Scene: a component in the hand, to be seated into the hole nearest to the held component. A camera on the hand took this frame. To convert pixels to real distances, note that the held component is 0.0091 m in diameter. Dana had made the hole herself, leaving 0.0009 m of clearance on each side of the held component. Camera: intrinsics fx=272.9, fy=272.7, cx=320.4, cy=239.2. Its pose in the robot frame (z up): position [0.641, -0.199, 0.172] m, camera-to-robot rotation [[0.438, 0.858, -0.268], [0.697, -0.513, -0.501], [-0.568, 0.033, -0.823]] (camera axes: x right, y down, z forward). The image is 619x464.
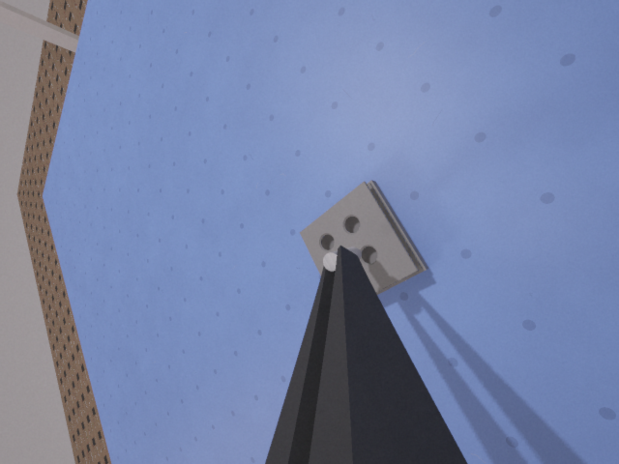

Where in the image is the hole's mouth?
(368, 255)
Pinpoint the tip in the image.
(356, 253)
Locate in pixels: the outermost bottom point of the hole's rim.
(370, 263)
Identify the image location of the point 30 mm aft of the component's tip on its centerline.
(333, 261)
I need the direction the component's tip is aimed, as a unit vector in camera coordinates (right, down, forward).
[0.50, -0.08, 0.86]
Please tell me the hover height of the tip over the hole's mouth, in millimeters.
11.8 mm
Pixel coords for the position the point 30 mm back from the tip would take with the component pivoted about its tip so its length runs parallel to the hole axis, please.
(329, 258)
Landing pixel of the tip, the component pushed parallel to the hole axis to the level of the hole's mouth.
(365, 252)
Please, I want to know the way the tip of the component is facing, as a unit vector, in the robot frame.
[-0.08, -0.04, -1.00]
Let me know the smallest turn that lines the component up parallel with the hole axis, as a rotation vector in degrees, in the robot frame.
[3, -4, 0]
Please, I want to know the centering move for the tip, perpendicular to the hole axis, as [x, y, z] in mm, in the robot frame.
[2.4, 0.8, 0.0]
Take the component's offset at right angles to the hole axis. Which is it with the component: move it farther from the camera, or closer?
Move it closer to the camera, 1.5 mm.
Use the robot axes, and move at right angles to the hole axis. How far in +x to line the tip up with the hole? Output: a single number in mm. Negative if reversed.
2.4
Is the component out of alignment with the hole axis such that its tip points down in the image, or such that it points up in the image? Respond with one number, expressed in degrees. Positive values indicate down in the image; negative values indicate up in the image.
-3
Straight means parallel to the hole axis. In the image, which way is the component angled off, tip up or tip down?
Tip up
